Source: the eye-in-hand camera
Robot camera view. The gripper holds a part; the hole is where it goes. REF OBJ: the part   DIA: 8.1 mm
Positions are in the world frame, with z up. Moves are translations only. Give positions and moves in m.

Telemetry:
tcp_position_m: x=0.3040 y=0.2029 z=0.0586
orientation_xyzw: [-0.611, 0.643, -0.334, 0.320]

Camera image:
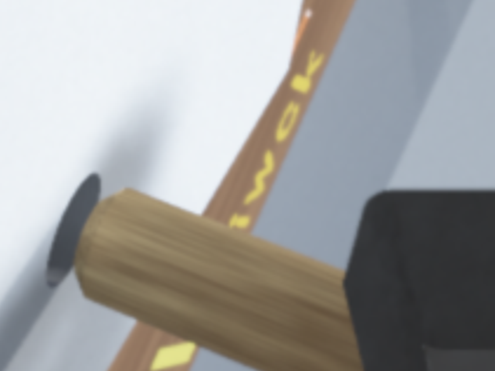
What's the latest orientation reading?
[-0.611, 0.643, -0.334, 0.320]
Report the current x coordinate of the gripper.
0.3040 m
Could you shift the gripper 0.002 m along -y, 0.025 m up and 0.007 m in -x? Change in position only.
x=-0.0070 y=-0.0020 z=0.0250
